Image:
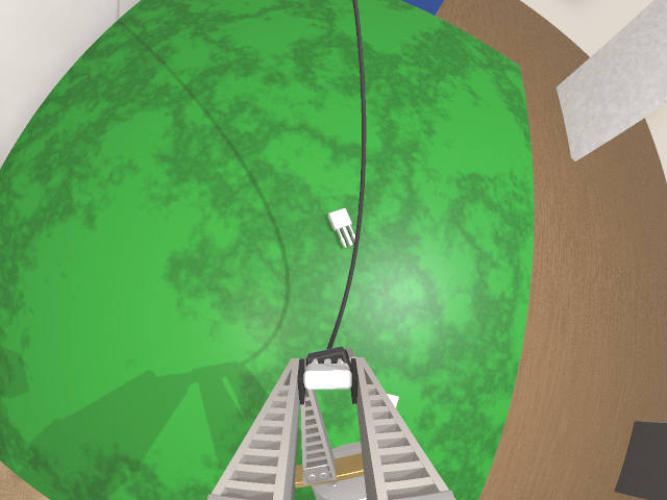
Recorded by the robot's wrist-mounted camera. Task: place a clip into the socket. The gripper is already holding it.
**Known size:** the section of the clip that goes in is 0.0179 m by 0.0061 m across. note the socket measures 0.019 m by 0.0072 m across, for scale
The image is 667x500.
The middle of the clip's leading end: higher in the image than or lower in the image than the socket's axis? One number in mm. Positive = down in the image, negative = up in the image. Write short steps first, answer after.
Leading end at (327, 363), socket at (327, 363)
Gap along the axis ≈ 0.4 mm
Pushed straight in, it lands at (327, 363)
Its miss has a component of 0.7 px down in the image
Scale that way ≈ 1.64 px/mm
Offset = 0.7 / 1.64 = 0.4 mm
Answer: 0.4

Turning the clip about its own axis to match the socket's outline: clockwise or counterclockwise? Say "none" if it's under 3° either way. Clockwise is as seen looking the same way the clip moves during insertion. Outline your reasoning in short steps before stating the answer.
Across its leading end, its midline runs from (313, 364) to (341, 363)
Matched to the socket, that would run from (314, 366) to (340, 361)
So it's rolled about 12° clockwise
Answer: Counterclockwise

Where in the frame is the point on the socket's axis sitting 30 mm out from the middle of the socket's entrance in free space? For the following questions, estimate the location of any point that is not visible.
(328, 371)

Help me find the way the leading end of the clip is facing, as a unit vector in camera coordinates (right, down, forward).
[-0.02, 0.18, 0.98]
